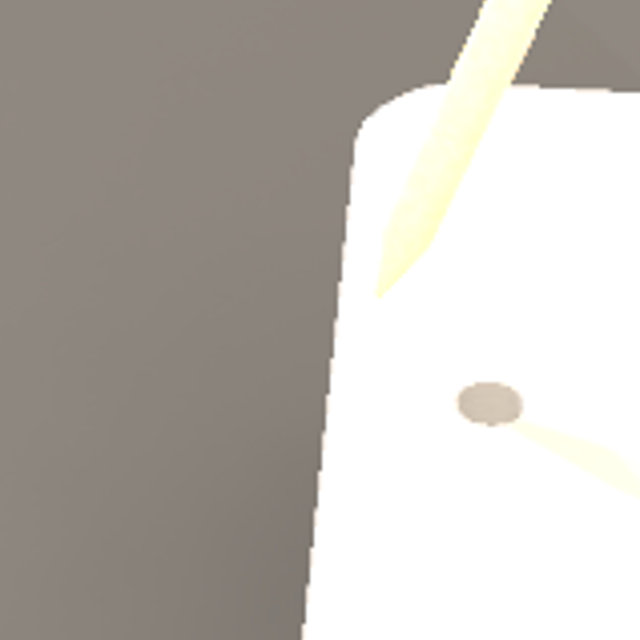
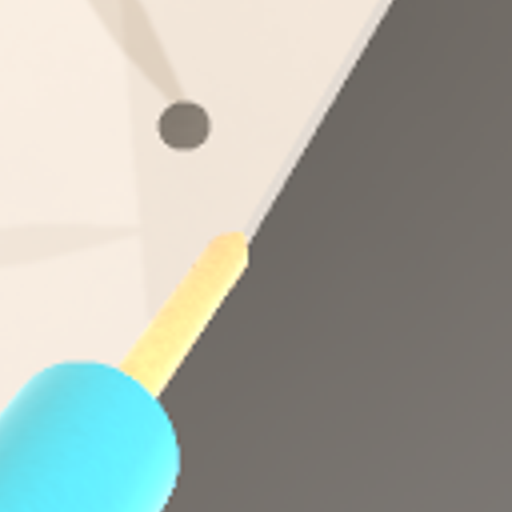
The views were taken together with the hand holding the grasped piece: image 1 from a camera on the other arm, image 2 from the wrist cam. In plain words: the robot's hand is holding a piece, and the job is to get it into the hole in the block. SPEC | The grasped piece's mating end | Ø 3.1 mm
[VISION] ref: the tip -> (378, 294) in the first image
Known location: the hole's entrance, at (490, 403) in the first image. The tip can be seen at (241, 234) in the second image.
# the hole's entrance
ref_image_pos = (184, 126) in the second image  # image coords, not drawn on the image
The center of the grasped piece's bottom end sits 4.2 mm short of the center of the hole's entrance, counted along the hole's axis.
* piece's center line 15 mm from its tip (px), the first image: (476, 88)
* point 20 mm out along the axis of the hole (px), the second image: (208, 238)
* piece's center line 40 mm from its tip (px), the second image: (93, 443)
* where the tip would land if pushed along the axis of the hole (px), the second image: (236, 211)
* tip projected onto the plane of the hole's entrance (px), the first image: (376, 350)
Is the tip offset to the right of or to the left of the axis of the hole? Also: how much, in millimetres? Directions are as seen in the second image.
right, 2.3 mm
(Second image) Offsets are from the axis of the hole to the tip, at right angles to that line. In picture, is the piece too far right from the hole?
Yes
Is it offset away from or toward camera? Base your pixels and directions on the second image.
Away
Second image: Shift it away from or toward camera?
Toward
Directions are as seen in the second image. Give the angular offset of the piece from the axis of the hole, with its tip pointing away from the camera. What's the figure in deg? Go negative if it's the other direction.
10
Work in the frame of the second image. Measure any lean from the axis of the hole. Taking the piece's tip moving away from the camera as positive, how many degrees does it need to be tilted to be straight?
-10°
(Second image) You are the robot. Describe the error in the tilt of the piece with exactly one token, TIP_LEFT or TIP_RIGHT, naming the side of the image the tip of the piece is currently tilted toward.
TIP_RIGHT
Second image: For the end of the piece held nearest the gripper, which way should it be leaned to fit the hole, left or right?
right
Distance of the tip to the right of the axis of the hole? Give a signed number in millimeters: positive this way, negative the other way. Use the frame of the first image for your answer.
-6.8
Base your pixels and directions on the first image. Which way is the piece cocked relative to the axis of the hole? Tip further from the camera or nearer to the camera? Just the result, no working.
nearer
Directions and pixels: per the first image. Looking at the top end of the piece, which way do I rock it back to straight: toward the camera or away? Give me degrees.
Toward the camera, 4°
